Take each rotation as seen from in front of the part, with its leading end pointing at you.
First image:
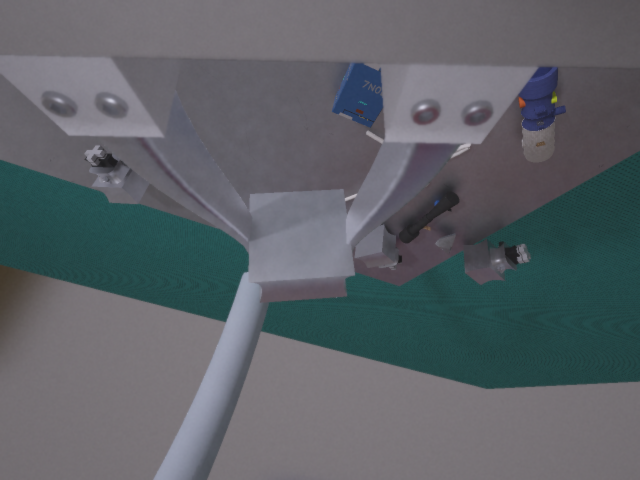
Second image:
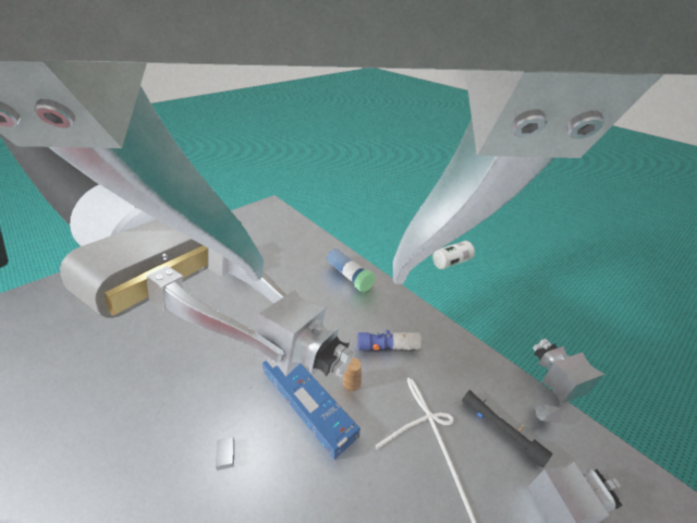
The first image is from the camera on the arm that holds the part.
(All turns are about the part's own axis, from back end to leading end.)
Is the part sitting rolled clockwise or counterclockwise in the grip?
clockwise
